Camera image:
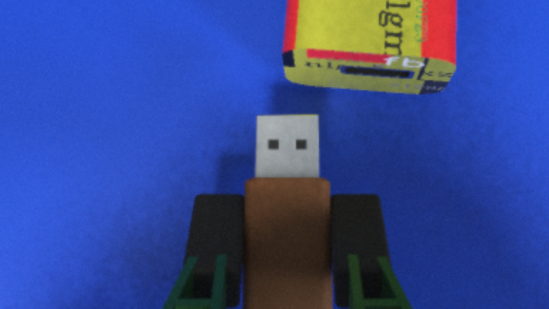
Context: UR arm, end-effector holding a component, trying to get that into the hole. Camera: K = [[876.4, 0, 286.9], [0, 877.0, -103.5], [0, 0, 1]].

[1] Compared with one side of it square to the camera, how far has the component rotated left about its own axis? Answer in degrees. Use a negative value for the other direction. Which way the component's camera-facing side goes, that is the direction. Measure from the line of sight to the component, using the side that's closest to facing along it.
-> 0.0
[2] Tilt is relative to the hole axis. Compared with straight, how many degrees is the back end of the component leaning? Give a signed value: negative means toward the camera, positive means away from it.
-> -4.5°
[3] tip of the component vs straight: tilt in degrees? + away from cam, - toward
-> +4.5°
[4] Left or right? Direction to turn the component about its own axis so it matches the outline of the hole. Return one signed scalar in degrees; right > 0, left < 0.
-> -1.9
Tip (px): (287, 117)
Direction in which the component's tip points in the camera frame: [0.00, -0.87, 0.49]
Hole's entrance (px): (377, 72)
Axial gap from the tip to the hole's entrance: 10 mm
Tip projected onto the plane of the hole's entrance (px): (291, 64)
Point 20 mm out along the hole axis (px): (372, 176)
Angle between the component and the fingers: 45.8 degrees
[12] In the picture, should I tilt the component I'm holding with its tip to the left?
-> No
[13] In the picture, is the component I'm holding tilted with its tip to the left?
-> Yes
